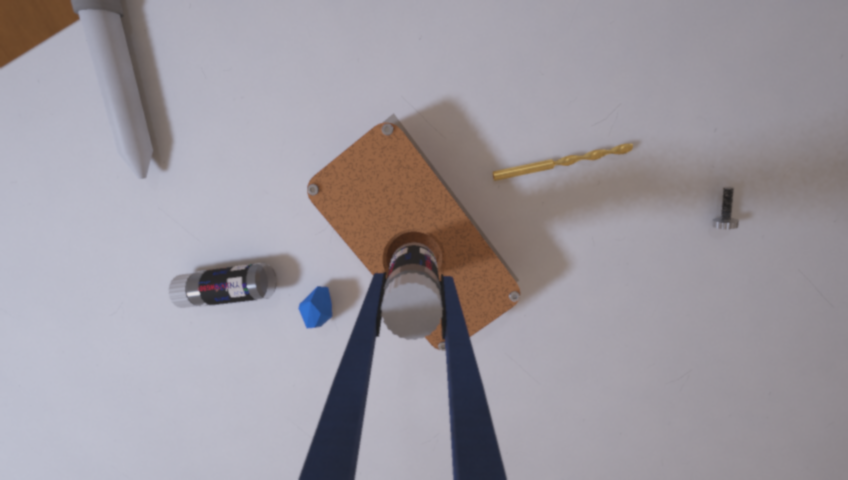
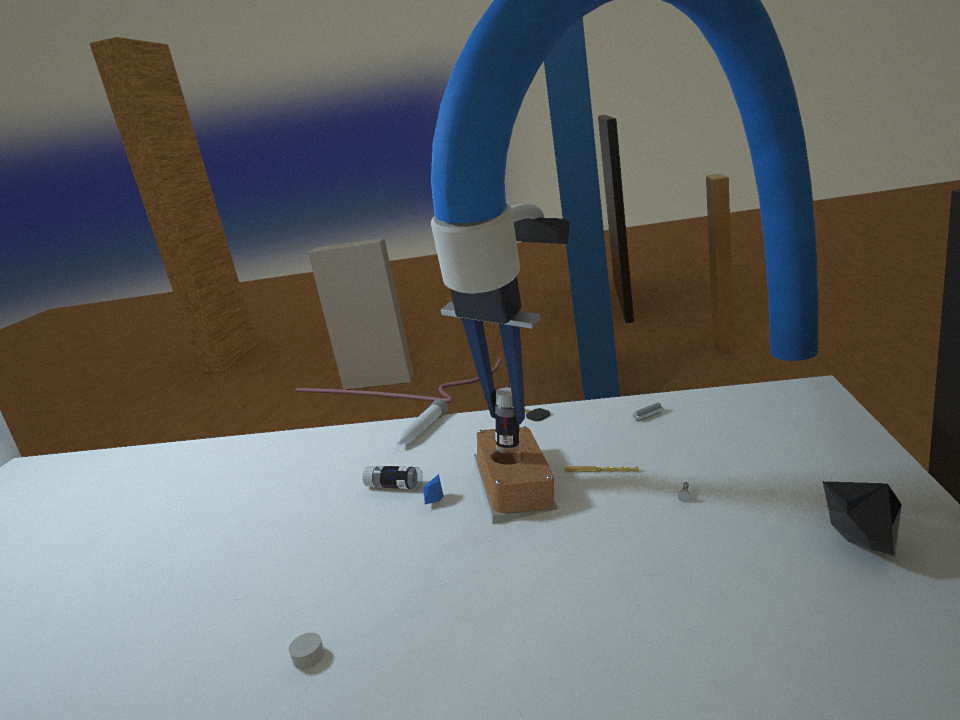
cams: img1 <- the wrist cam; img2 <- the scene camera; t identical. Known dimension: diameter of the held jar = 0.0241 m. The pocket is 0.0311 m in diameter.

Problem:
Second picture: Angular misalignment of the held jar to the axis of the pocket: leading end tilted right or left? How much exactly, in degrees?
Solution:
0 degrees
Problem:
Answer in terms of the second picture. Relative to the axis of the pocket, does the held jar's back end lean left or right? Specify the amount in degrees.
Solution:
0 degrees
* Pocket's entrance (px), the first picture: (414, 259)
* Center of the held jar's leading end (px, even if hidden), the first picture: (414, 263)
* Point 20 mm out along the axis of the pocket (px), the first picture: (413, 270)
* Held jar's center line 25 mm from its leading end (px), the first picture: (413, 278)
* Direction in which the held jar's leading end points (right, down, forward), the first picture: [-0.01, -0.22, 0.98]
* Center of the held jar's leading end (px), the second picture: (507, 449)
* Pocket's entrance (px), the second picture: (507, 456)
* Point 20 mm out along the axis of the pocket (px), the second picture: (507, 438)
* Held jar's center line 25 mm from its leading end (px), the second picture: (507, 427)
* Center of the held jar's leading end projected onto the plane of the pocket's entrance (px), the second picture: (507, 456)
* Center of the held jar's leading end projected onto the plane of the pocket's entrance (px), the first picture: (414, 259)
